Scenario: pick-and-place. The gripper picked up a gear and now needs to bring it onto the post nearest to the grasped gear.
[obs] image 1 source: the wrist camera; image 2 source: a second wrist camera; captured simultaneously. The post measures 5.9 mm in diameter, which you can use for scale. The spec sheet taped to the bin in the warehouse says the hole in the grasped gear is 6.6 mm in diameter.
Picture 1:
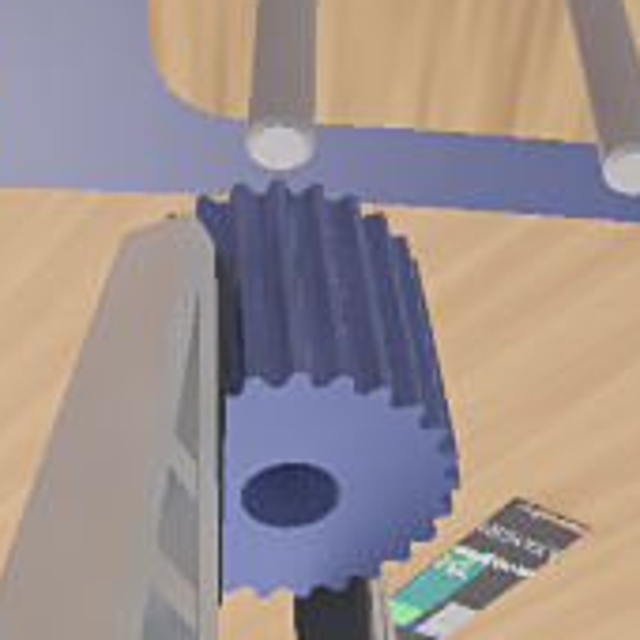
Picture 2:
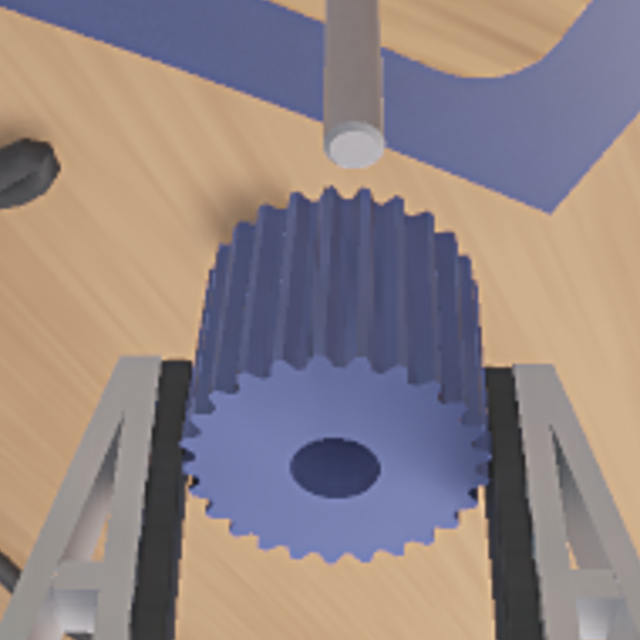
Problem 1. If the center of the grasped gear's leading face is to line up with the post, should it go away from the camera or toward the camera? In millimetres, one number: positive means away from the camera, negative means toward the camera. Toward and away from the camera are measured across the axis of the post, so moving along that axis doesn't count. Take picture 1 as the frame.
1.2
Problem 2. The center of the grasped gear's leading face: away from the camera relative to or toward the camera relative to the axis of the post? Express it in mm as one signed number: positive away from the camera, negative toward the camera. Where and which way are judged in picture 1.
-1.2
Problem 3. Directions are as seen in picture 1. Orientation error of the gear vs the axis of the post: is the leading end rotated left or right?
left
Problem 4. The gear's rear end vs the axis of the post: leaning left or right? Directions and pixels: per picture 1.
right
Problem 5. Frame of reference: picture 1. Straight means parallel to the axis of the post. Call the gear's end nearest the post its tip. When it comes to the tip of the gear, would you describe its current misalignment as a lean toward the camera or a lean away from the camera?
Away
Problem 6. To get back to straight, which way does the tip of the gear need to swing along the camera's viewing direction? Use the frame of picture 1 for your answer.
Toward the camera
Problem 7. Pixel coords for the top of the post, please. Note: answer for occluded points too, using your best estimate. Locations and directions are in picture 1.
x=280, y=147
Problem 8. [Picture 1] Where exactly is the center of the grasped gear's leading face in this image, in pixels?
x=272, y=300
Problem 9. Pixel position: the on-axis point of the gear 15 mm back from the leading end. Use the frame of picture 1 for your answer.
x=285, y=448
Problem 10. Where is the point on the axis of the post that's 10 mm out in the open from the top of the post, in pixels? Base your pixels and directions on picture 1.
x=276, y=226
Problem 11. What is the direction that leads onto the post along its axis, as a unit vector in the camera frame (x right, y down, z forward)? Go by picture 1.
[0.04, -0.79, 0.61]
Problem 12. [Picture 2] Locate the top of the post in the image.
x=353, y=149
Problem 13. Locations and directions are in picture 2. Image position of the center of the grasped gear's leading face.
x=342, y=296
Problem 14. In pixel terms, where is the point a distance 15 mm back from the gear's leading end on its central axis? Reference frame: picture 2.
x=336, y=426
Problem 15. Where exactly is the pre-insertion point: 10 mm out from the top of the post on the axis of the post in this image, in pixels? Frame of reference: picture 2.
x=354, y=222
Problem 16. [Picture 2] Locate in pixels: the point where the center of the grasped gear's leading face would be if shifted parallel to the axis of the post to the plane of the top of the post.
x=342, y=146
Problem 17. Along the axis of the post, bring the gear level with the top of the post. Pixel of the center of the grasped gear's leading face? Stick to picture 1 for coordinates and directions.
x=279, y=137
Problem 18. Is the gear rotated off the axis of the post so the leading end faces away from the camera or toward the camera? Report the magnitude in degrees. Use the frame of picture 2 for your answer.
away, 7°
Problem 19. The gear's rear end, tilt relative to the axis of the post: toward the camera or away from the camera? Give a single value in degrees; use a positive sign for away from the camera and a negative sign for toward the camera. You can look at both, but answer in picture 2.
-7
